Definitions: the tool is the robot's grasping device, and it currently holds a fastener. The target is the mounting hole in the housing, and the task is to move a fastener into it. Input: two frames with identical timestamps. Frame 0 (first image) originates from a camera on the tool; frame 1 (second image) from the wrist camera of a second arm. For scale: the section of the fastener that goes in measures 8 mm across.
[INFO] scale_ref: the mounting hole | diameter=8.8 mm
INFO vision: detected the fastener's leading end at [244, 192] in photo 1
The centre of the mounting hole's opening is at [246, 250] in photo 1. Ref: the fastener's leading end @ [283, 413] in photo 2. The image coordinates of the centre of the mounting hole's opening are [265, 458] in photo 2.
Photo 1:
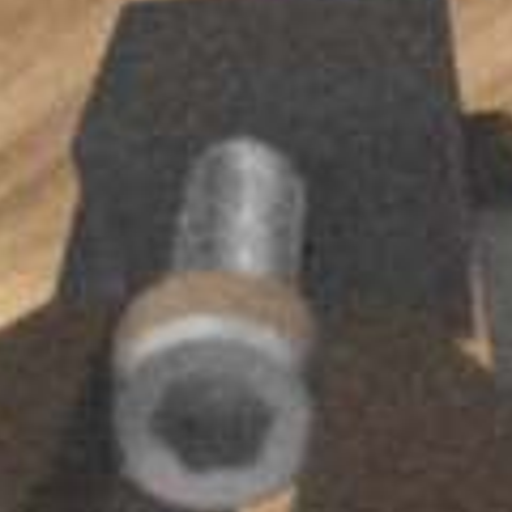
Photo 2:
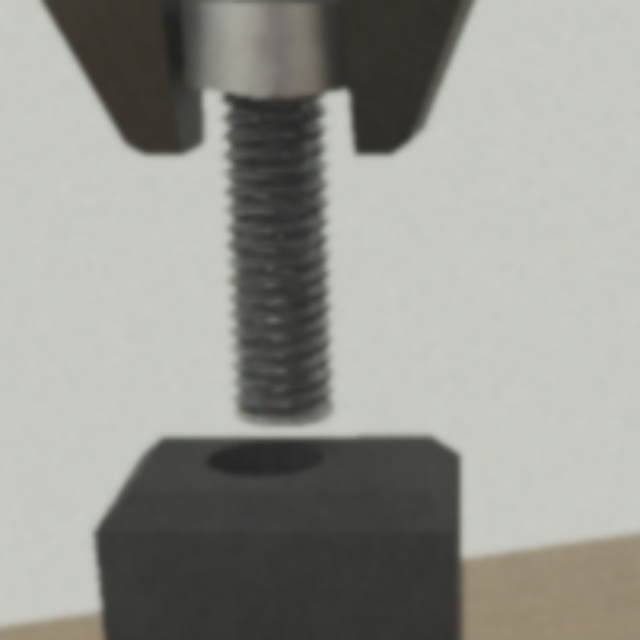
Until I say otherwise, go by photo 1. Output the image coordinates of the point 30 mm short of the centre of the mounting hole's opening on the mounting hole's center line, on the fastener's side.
[205, 478]
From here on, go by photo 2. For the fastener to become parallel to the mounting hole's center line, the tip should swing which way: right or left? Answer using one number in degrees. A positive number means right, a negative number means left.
1.2
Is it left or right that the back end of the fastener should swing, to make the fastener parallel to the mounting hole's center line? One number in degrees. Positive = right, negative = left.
-1.2
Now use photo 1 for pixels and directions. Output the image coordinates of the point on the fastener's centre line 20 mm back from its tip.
[225, 332]
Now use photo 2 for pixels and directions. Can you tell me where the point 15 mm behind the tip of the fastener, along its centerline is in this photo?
[277, 215]
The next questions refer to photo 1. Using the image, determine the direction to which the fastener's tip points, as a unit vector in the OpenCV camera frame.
[-0.01, -0.44, 0.90]
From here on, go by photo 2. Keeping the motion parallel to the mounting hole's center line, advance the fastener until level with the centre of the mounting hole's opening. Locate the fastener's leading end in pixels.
[285, 439]
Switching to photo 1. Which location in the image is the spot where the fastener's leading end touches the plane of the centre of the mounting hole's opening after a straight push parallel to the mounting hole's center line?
[247, 180]
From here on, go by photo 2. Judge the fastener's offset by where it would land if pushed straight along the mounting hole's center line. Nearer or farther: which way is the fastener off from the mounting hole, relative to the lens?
Farther
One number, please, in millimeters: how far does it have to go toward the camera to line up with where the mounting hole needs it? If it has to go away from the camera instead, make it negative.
+5.0 mm
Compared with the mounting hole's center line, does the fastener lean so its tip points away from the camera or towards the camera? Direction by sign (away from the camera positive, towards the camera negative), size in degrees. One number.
0.4
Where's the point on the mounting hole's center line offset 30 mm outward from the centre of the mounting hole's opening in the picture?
[240, 32]
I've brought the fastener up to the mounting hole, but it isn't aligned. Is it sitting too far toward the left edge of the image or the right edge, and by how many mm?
The right edge, 1.6 mm
